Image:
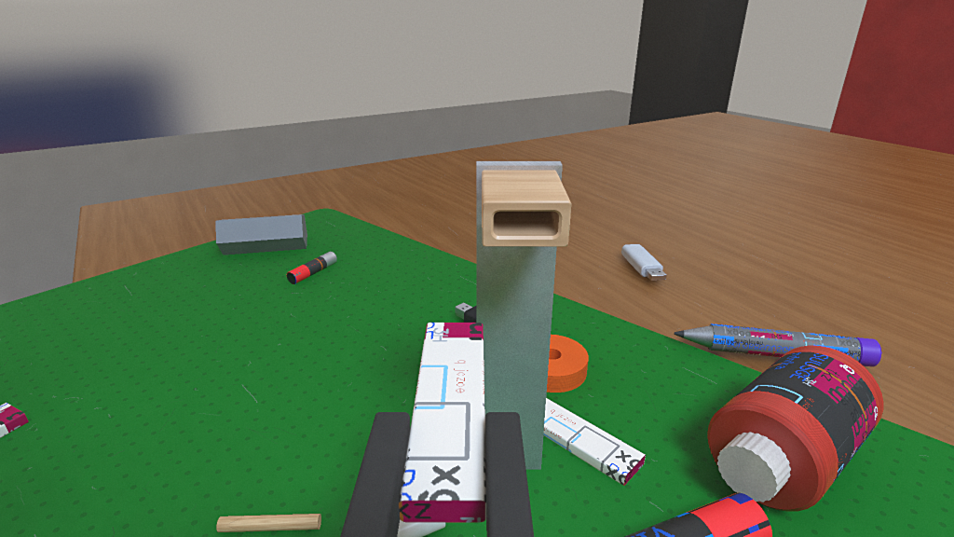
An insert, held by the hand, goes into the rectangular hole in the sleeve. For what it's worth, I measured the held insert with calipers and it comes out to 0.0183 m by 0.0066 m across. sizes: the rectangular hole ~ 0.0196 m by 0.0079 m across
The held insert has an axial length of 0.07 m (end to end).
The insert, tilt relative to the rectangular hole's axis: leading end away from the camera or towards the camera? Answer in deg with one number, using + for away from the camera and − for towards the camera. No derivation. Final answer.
0
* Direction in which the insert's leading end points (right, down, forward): [0.00, -0.44, 0.90]
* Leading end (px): [454, 331]
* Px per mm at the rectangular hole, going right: 3.3
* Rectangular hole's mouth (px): [526, 224]
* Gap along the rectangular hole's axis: 2.2 mm
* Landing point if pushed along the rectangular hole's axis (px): [455, 327]
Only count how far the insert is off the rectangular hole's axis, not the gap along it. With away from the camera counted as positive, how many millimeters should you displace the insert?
-35.1 mm
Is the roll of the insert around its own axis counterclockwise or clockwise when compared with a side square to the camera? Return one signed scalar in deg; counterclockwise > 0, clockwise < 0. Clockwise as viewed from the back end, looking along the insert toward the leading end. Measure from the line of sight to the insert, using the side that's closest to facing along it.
4
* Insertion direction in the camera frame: [0.00, -0.44, 0.90]
